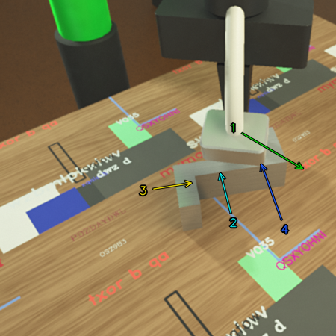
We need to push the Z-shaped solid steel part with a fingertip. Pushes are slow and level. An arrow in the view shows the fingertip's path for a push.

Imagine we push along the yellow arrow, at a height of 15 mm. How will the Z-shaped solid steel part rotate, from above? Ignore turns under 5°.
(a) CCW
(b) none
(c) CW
b
